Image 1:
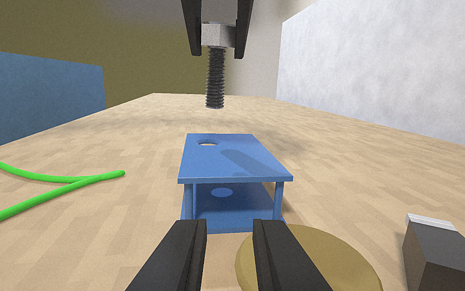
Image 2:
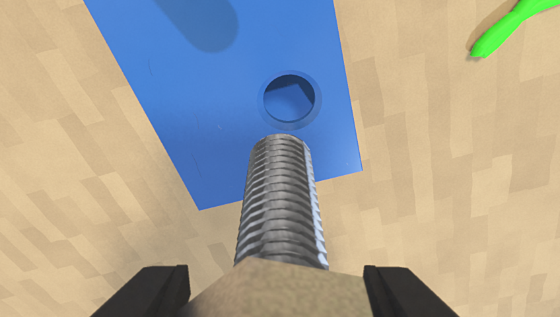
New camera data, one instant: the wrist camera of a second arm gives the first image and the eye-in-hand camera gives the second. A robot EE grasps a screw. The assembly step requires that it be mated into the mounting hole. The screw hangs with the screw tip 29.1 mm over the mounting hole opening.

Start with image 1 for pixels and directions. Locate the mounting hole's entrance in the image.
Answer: [208, 142]

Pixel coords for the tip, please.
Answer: [214, 107]

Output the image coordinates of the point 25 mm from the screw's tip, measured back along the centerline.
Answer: [216, 75]

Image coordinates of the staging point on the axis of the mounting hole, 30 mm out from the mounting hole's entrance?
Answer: [208, 106]

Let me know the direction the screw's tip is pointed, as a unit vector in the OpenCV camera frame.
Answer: [-0.08, 0.94, 0.32]

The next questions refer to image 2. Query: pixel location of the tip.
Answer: [280, 159]

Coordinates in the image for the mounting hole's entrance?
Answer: [289, 102]

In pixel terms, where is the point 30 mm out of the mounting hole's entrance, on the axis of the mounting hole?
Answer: [297, 152]

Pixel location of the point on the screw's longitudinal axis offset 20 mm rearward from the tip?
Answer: [280, 209]

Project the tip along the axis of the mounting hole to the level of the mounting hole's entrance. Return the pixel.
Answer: [276, 109]

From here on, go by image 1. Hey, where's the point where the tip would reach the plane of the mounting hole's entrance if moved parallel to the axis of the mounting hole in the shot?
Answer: [213, 141]

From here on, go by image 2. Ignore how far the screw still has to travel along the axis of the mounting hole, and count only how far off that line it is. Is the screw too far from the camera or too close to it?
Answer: Too far from the camera, by 2 mm.

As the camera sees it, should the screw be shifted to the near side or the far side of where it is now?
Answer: the near side

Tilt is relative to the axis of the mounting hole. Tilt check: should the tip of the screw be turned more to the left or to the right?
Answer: left

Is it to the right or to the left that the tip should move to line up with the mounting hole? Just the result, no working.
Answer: Right

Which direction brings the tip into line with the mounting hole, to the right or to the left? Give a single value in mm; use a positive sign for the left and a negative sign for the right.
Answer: -5

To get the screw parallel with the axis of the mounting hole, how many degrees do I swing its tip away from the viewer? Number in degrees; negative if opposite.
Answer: -3

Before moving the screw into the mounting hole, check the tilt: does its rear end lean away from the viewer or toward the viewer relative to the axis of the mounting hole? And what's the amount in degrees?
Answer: 3 degrees toward

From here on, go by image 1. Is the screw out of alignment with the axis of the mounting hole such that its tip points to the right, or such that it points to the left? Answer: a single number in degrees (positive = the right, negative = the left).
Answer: -2

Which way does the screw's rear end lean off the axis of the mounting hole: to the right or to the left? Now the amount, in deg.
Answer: 2 degrees right

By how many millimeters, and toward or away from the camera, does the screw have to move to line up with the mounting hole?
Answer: 2 mm toward the camera.

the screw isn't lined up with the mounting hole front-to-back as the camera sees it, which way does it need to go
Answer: forward, toward the camera
